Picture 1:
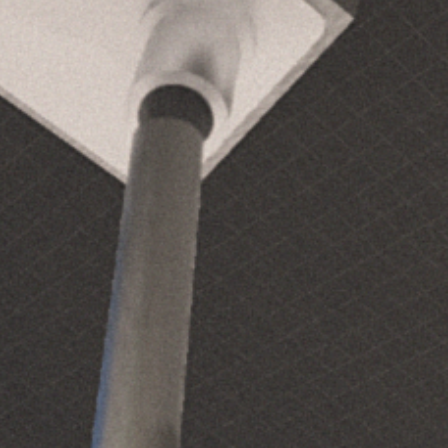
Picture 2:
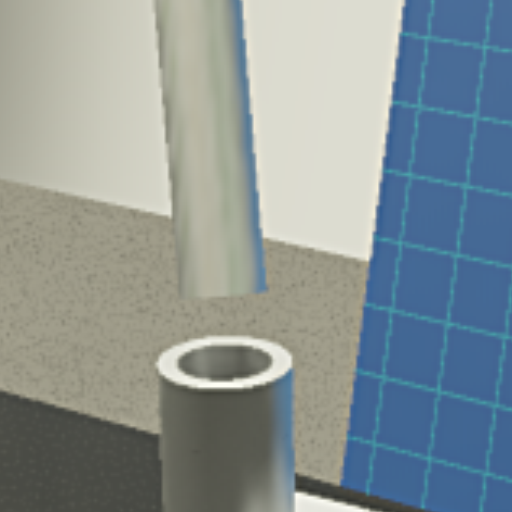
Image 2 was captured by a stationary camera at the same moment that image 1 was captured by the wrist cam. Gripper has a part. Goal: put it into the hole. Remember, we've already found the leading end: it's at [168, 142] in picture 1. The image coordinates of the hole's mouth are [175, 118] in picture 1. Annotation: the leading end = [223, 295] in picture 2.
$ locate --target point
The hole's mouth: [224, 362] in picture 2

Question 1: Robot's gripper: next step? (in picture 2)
Tilt the part's rear end 3 degrees to the right and 20 degrees nearer to the camera, pivoting on its leading end. Then slide it straight in.
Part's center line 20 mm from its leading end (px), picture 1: [155, 265]
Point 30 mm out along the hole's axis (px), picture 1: [143, 234]
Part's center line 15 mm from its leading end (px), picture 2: [210, 152]
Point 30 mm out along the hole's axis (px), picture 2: [217, 89]
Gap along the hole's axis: 7.7 mm
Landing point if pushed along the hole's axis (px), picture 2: [225, 363]
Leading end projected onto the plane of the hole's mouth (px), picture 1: [175, 116]
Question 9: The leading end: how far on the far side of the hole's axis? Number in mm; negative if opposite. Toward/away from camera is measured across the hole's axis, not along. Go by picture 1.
-0.4
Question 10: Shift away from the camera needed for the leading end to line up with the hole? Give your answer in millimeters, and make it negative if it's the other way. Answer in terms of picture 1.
0.4
